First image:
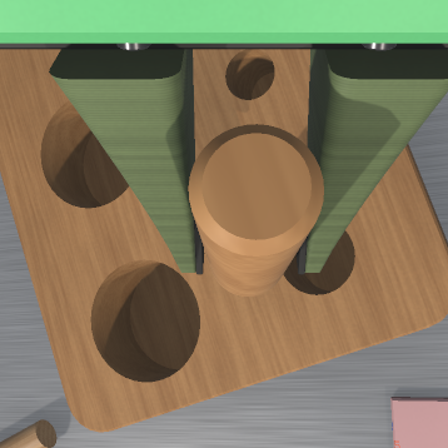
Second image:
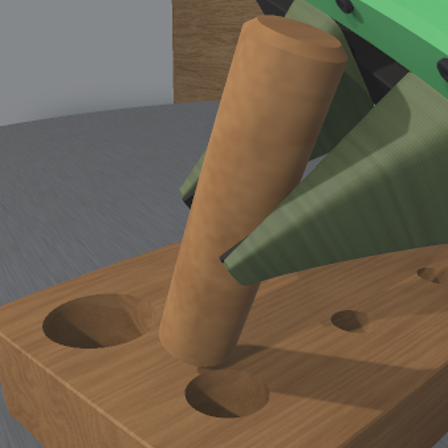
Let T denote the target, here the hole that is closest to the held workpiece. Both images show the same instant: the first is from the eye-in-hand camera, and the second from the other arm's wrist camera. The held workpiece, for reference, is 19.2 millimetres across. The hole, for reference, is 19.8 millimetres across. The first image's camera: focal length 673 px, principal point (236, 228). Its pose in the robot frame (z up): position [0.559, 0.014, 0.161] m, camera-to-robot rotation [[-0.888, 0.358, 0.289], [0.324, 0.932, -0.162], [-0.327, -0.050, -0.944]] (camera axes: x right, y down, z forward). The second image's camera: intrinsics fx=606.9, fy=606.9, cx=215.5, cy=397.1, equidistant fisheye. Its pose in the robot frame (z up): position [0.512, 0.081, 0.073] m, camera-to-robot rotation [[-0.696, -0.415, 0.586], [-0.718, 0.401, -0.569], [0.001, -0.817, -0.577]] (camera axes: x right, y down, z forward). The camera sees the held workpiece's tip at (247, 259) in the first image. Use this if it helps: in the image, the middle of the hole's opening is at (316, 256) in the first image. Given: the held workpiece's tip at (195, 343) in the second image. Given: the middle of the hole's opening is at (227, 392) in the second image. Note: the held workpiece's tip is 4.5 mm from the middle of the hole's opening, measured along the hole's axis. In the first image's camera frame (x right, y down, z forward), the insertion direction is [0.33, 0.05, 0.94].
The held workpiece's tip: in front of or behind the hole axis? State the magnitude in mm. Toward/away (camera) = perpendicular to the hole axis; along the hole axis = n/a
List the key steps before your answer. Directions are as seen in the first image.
The first image: tip at (247, 259), hole at (316, 256)
The second image: tip at (195, 343), hole at (227, 392)
Let g be the gap along the axis, d the offset away from the first image's camera, and s the offset downward in the first image
s ≈ 1.6 mm
In the first image it looks 17.3 mm out along the axis: 0.21 g + 0.98 d - 0.02 s = 17.3
In the second image it looks 12.1 mm out along the axis: 0.82 g + 0.52 d - 0.22 s = 12.1
Solving: g = 4.6 mm, d = 16.7 mm
So: 16.7 mm behind
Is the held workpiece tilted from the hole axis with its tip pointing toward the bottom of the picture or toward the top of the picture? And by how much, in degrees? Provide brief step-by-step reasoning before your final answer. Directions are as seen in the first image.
Tip at (247, 259)
50 mm back along its center line: (251, 224)
If it were straight, that would be at (163, 257)
The difference has a component of 36.2 px toward the top of the picture
At about 5.44 px/mm, that's 36.2 / 5.44 = 6.7 mm
Its rear end leans asin(6.7 / 50) = 8° that way, so its tip points toward the bottom of the picture
So: 8° down
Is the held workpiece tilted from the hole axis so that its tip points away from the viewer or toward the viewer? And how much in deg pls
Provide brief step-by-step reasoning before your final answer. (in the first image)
Tip at (247, 259)
50 mm back along its center line: (251, 224)
If it were straight, that would be at (163, 257)
The difference has a component of 80.9 px toward the viewer
At about 5.06 px/mm, that's 80.9 / 5.06 = 16.0 mm
Its rear end leans asin(16.0 / 50) = 19° that way, so its tip points away from the viewer
So: 19° away
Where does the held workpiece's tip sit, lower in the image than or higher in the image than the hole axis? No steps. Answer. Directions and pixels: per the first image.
Lower
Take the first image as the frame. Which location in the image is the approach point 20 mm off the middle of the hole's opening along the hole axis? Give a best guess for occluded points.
(296, 254)
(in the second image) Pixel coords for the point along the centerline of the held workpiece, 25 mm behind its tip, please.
(220, 265)
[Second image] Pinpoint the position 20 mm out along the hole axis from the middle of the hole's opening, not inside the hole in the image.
(228, 315)
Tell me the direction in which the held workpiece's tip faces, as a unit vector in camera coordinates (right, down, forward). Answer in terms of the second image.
[-0.24, 0.62, 0.74]
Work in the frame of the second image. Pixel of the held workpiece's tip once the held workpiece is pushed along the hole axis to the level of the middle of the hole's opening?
(195, 358)
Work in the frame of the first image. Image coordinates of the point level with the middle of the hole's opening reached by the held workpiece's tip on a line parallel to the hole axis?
(253, 259)
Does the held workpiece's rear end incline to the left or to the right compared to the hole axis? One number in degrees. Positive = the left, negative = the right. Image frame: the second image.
-14
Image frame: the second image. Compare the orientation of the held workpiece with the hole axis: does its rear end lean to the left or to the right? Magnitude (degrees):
14° right
